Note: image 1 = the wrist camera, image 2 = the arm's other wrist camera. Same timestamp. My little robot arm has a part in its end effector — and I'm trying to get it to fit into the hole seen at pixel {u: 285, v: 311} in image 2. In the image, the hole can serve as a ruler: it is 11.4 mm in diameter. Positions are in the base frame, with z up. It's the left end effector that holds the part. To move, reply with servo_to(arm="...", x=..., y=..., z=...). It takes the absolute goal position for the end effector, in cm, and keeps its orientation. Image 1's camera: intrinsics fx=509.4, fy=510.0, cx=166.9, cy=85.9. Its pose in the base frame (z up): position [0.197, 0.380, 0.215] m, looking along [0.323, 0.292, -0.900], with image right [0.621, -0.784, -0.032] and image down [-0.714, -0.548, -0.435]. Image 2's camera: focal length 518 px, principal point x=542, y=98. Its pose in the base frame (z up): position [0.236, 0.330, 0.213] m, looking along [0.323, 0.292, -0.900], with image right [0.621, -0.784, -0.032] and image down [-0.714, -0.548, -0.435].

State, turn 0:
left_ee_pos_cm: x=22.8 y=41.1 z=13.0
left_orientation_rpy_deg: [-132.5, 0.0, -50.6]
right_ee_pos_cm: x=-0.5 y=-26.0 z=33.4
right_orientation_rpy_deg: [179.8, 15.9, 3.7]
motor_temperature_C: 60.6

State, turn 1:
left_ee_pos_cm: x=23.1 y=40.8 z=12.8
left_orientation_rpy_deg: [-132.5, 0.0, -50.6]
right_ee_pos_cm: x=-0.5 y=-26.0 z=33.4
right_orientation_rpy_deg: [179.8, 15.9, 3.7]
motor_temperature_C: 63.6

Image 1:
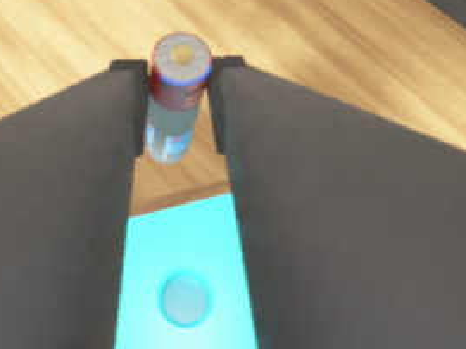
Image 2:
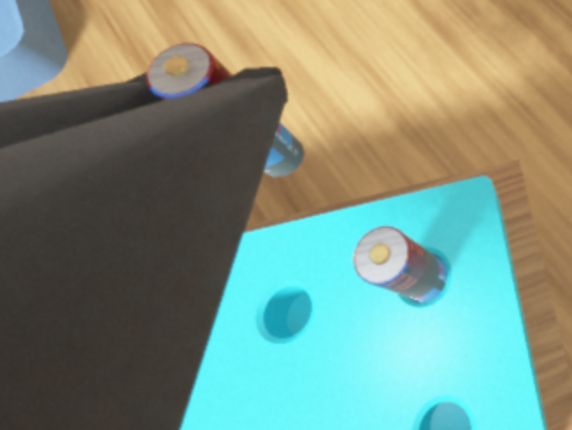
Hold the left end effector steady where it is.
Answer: servo_to(arm="left", x=23.1, y=40.8, z=12.8)
